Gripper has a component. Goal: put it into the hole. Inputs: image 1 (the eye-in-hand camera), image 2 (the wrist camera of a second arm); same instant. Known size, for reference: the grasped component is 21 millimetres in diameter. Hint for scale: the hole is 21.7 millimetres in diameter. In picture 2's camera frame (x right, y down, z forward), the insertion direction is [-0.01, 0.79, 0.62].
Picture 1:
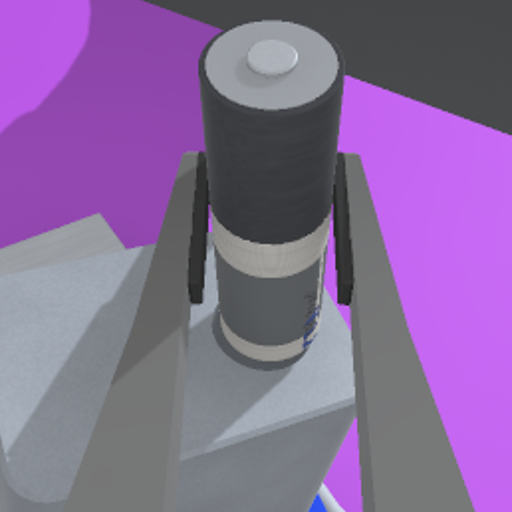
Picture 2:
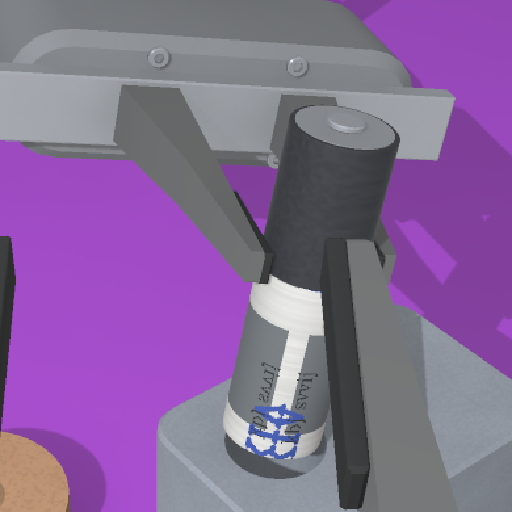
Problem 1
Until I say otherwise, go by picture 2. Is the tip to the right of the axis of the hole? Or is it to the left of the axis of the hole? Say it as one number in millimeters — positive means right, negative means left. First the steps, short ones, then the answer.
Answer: Tip at (271, 430), hole at (275, 442)
Gap along the axis ≈ 3.7 mm
Pushed straight in, it lands at (270, 442)
Its miss has a component of 4.9 px left
Scale that way ≈ 4.73 px/mm
Offset = 4.9 / 4.73 = 1.0 mm
Final answer: -1.0

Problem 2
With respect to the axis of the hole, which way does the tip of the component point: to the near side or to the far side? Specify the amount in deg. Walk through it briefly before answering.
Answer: If it were straight, the component would be seen about 46° from end-on
It's seen about 56° from end-on
Its back end leans 56 - 46 = 10° to the far side, so its tip points to the near side
Final answer: 10° to the near side

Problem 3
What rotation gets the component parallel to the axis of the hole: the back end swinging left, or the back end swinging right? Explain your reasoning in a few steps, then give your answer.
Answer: Tip at (271, 430)
50 mm back along its center line: (322, 221)
If it were straight, that would be at (285, 238)
The difference has a component of 35.4 px right
At about 5.27 px/mm, that's 35.4 / 5.27 = 6.7 mm
Its back end leans asin(6.7 / 50) = 8° that way, so its tip points left
Final answer: Left
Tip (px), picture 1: (270, 316)
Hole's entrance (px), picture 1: (262, 326)
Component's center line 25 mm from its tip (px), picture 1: (270, 247)
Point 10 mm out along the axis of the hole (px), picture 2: (278, 407)
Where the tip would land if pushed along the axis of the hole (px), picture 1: (267, 327)
